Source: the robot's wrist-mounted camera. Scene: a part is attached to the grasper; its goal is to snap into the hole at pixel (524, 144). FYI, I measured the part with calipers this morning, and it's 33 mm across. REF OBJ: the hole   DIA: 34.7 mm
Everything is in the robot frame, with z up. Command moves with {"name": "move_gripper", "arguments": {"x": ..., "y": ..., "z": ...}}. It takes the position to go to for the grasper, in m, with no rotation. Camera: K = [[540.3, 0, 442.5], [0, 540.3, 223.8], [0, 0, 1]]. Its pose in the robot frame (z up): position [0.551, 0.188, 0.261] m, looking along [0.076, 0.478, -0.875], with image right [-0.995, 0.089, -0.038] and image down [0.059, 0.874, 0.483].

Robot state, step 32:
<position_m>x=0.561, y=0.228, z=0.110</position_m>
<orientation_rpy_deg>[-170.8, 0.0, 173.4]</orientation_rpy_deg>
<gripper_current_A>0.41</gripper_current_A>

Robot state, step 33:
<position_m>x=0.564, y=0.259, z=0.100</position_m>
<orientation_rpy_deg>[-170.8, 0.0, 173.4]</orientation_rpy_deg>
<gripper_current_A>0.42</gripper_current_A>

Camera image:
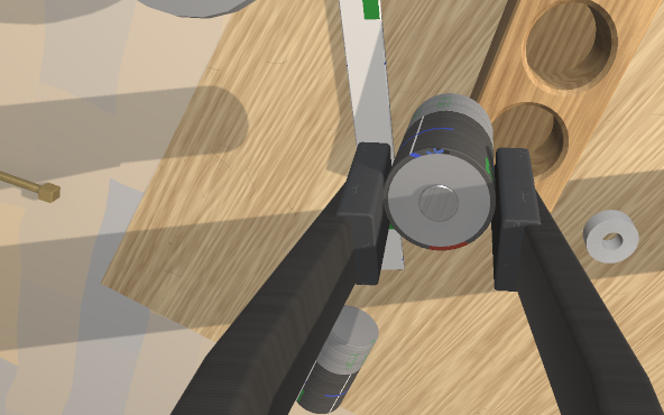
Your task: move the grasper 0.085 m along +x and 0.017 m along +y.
{"name": "move_gripper", "arguments": {"x": 0.649, "y": 0.276, "z": 0.100}}

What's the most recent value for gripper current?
0.42 A

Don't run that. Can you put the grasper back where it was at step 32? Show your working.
Now at x=0.564, y=0.259, z=0.100
Move by x=-0.003, y=-0.031, z=0.010
x: 0.564 - 0.003 = 0.561
y: 0.259 - 0.031 = 0.228
z: 0.100 + 0.010 = 0.110
Answer: {"name": "move_gripper", "arguments": {"x": 0.561, "y": 0.228, "z": 0.110}}

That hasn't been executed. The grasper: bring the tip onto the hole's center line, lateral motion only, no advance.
{"name": "move_gripper", "arguments": {"x": 0.533, "y": 0.275, "z": 0.100}}
